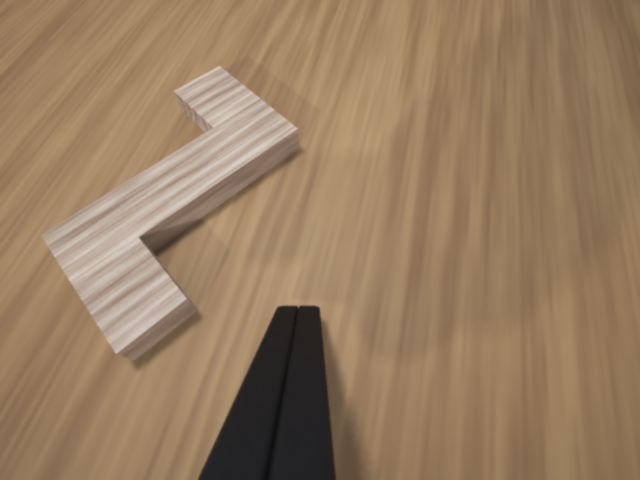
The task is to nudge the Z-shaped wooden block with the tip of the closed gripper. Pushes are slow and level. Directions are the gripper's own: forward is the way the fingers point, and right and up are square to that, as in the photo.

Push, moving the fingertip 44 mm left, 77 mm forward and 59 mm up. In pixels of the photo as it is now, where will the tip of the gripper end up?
(210, 107)

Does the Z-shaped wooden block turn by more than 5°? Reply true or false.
true
